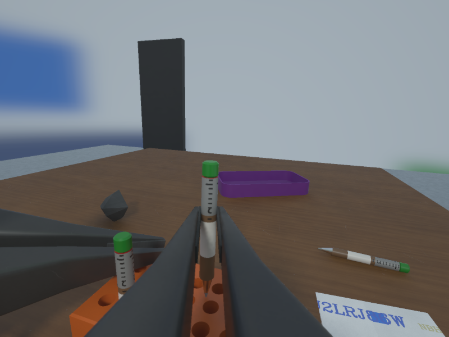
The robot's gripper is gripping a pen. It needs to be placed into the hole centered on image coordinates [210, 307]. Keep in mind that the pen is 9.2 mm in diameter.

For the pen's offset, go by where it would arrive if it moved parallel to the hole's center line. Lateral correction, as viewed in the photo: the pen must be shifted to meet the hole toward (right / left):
Right
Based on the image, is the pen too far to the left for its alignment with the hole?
Yes
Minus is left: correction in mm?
3 mm
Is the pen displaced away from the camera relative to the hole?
Yes
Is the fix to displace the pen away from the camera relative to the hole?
No
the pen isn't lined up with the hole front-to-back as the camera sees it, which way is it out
back, away from the camera
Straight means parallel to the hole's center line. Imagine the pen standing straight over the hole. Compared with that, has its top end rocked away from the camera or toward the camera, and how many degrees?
Away from the camera, 2 degrees.
